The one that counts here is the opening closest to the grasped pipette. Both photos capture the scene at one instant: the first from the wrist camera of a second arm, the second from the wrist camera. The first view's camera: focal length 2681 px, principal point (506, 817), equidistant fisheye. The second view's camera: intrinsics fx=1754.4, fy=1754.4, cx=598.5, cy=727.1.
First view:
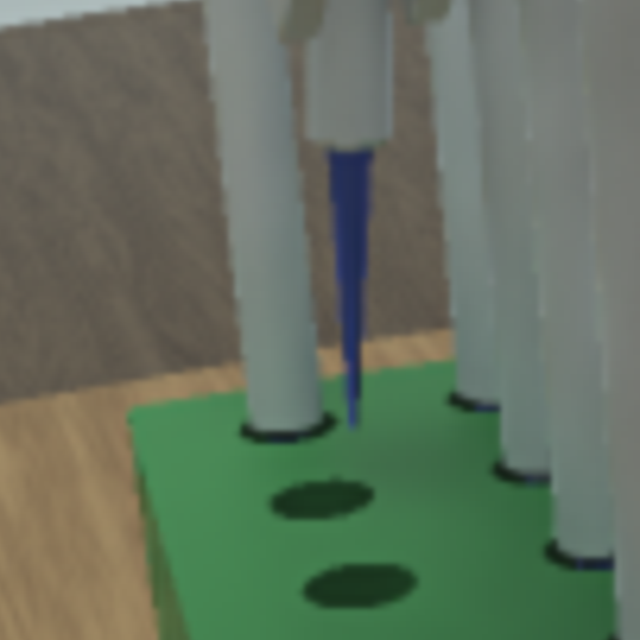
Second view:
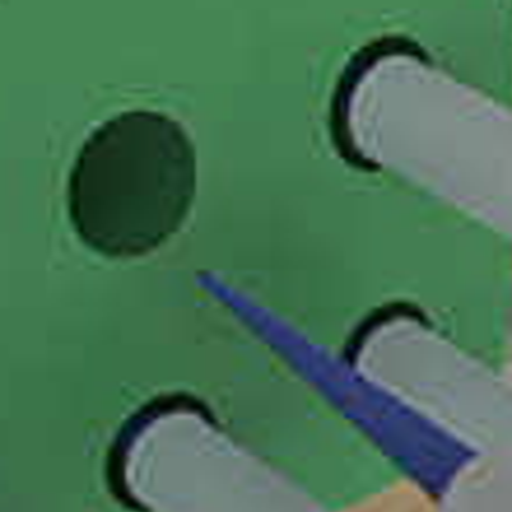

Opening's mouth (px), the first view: (321, 499)
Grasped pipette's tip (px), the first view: (353, 427)
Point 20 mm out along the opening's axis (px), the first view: (304, 343)
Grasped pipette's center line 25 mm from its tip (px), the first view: (350, 226)
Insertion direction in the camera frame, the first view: [0.07, 0.88, 0.48]
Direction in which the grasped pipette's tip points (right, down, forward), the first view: [-0.01, 0.89, 0.46]
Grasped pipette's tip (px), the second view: (200, 275)
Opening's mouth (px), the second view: (133, 185)
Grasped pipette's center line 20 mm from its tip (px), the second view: (351, 394)
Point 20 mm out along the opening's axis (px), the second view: (278, 281)
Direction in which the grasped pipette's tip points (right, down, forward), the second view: [-0.70, -0.58, 0.41]
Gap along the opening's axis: 8.5 mm
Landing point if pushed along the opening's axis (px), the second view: (142, 236)
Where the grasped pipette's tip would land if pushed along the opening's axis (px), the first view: (360, 492)

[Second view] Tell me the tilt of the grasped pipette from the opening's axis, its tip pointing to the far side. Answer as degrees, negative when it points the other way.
-3

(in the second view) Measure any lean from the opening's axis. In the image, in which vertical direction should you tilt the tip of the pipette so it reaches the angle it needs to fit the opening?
Down

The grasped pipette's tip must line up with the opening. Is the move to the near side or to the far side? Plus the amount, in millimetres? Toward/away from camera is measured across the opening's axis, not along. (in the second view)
Near side, 3.7 mm
